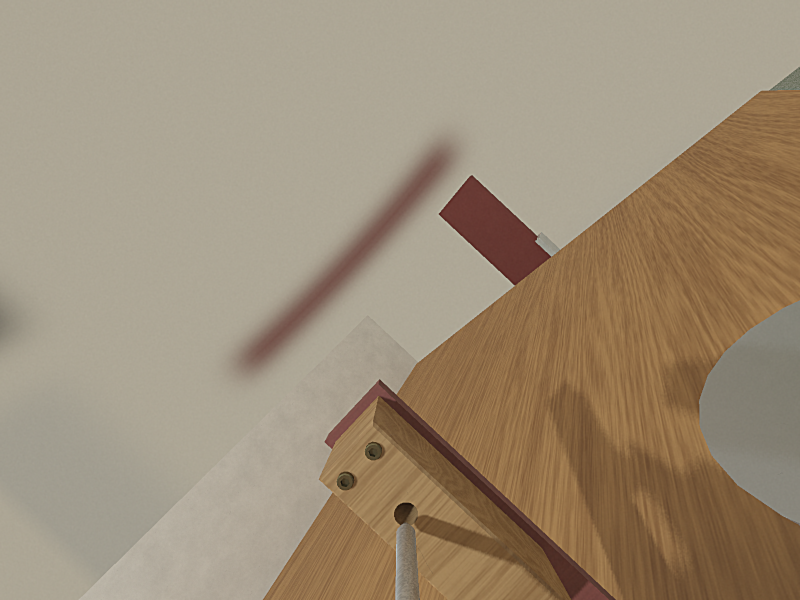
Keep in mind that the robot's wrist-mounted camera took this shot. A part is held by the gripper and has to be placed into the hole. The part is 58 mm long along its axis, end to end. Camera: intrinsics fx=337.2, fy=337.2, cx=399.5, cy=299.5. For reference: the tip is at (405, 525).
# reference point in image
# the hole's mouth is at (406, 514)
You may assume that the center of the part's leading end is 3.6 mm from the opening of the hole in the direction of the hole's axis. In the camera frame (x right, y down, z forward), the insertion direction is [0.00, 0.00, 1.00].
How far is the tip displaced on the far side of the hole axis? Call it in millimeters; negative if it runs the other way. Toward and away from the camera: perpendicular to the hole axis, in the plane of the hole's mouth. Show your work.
Tip at (405, 525), hole at (406, 514)
Gap along the axis ≈ 3.6 mm
Pushed straight in, it lands at (405, 517)
Its miss has a component of 2.7 px away from the camera
Scale that way ≈ 3.6 px/mm
Offset = 2.7 / 3.6 = 0.8 mm
So: 0.8
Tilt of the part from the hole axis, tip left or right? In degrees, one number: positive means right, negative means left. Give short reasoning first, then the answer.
Tip at (405, 525)
20 mm back along its center line: (407, 590)
If it were straight, that would be at (407, 590)
The difference has a component of 0.2 px right
At about 4.82 px/mm, that's 0.2 / 4.82 = 0.0 mm
Its back end leans asin(0.0 / 20) = 0° that way
So: 0
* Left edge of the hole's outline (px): (393, 514)
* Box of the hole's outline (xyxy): [393, 502, 418, 526]
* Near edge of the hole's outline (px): (405, 502)
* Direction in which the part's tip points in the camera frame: [0.00, 0.00, 1.00]
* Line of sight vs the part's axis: 34 deg
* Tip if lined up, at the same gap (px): (406, 523)
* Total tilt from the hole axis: 0 deg
